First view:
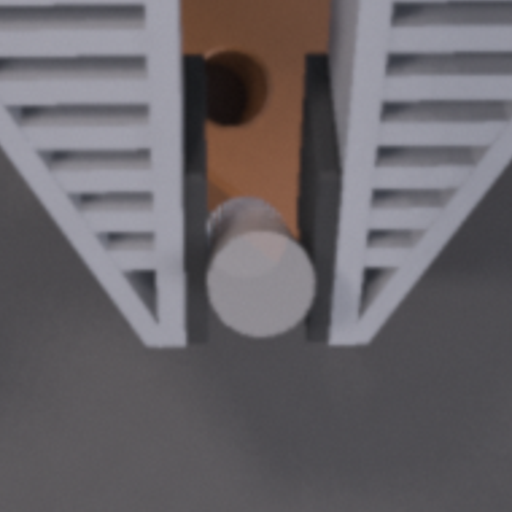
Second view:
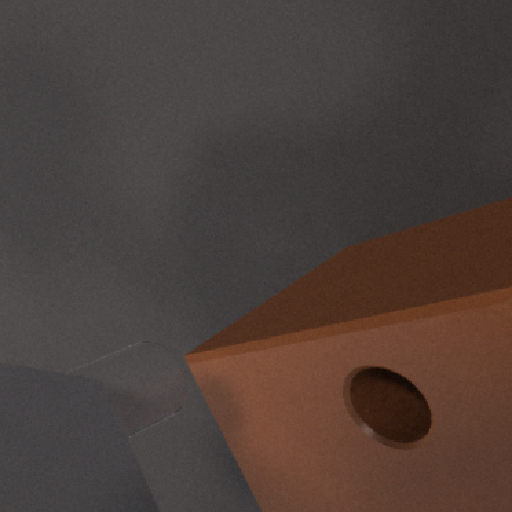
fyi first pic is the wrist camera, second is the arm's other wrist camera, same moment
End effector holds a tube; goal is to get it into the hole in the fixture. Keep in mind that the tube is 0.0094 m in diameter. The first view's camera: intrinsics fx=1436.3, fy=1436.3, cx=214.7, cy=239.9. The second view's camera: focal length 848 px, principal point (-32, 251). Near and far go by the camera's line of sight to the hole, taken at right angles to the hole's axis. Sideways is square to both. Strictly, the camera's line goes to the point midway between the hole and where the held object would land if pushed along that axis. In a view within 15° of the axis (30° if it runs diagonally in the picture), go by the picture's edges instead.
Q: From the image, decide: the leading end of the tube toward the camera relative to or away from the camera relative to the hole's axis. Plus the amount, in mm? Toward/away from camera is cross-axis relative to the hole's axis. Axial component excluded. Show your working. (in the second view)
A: Tip at (159, 376), hole at (386, 407)
Gap along the axis ≈ 20.0 mm
Pushed straight in, it lands at (262, 307)
Its miss has a component of 25.8 px away from the camera
Scale that way ≈ 5.89 px/mm
Offset = 25.8 / 5.89 = 4.4 mm
Answer: 4.4 mm away

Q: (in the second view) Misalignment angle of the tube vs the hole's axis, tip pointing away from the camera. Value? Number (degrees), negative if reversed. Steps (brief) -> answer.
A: If it were straight, the tube would be seen about 53° from end-on
It's seen about 49° from end-on
Its back end leans 53 - 49 = 4° toward the camera, so its tip points away from the camera
Answer: 4

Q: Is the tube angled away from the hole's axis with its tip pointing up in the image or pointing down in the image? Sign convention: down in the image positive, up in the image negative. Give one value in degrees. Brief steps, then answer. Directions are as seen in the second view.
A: Tip at (159, 376)
10 mm back along its center line: (97, 405)
If it were straight, that would be at (100, 416)
The difference has a component of 10.2 px up in the image
At about 9.1 px/mm, that's 10.2 / 9.1 = 1.1 mm
Its back end leans asin(1.1 / 10) = 6° that way, so its tip points down in the image
Answer: 6
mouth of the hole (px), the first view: (230, 88)
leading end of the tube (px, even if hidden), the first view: (245, 236)
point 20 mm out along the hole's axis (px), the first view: (255, 75)
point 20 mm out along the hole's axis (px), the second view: (287, 494)
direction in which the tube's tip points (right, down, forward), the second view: [0.81, -0.24, 0.53]
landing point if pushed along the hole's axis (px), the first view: (222, 232)
